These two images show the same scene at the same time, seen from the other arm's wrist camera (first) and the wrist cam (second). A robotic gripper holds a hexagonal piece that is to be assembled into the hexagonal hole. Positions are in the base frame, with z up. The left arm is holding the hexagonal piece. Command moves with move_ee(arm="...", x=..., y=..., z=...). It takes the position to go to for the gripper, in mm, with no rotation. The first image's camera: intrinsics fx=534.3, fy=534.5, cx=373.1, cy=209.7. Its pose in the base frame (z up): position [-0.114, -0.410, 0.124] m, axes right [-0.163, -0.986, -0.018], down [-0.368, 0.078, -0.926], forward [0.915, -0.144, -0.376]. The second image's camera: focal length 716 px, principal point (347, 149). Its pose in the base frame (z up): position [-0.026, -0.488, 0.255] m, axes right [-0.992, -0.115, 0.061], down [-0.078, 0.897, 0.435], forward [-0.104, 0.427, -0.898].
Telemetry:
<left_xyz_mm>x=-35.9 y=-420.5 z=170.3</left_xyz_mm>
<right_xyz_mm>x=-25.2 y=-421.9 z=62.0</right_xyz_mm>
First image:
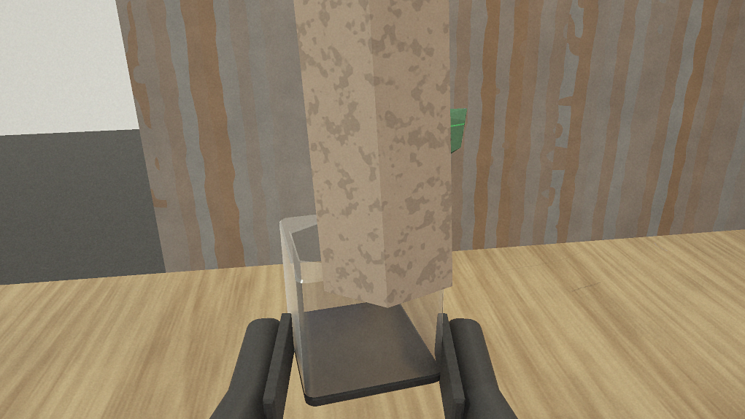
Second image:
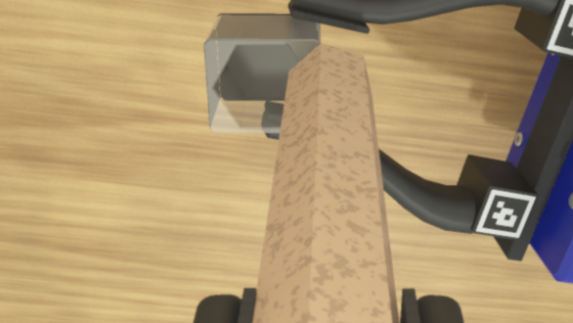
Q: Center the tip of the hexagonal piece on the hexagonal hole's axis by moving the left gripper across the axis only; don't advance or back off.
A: move_ee(arm="left", x=-18.9, y=-417.2, z=169.9)
